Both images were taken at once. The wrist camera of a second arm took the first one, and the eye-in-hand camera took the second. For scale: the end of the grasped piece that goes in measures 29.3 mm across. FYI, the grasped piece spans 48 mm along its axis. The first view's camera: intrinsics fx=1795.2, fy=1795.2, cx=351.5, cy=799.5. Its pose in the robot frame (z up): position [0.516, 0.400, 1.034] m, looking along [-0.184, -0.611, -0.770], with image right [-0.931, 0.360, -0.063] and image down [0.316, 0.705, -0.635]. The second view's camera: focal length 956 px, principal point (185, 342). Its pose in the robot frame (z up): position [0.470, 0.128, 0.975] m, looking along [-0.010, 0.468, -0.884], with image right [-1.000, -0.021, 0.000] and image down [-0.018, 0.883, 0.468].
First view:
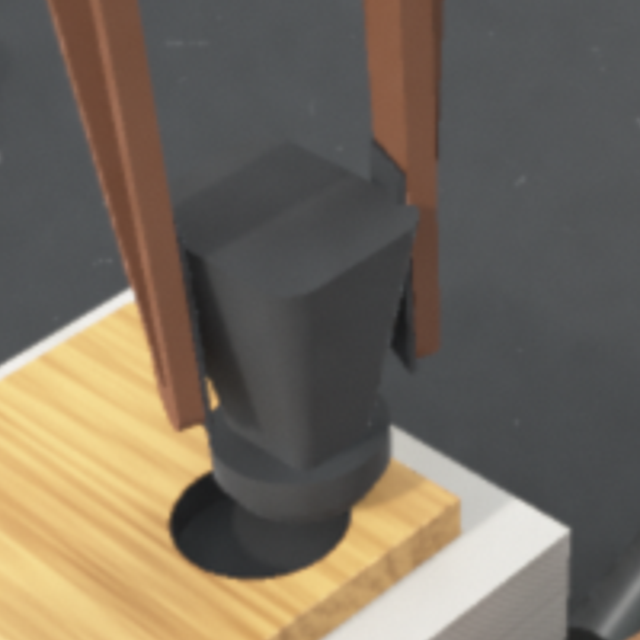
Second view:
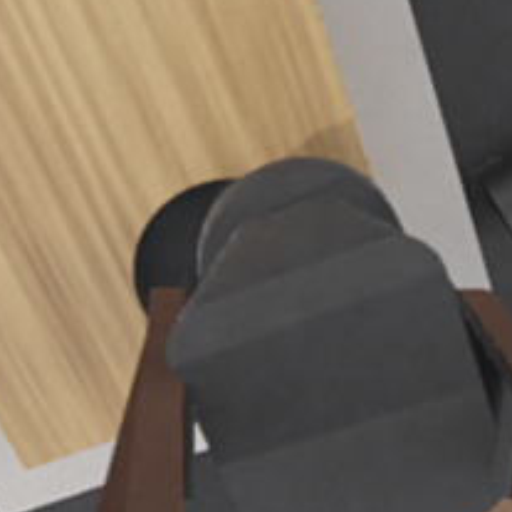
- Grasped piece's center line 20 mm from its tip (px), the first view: (292, 373)
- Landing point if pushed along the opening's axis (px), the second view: (295, 241)
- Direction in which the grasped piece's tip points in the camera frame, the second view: [0.00, -0.47, 0.88]
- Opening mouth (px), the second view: (230, 272)
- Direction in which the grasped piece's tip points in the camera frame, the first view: [0.06, 0.63, 0.77]
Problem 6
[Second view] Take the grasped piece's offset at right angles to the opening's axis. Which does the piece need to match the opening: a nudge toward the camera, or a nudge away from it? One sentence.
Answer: It needs a nudge away from the camera.
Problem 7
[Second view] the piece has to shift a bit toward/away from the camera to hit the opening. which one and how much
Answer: away, 3.1 mm
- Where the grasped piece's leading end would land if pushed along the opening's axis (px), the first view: (304, 479)
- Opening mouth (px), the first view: (260, 516)
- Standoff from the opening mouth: 0.0013 m
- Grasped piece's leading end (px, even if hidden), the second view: (296, 244)
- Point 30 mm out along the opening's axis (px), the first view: (239, 362)
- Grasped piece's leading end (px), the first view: (303, 473)
